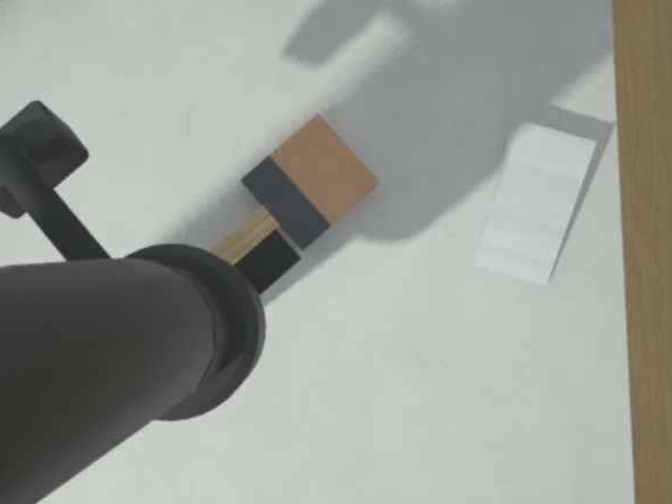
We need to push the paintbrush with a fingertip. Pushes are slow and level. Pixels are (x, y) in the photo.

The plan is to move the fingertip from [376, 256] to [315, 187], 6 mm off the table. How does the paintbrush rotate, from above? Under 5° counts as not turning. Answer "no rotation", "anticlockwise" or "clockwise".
anticlockwise
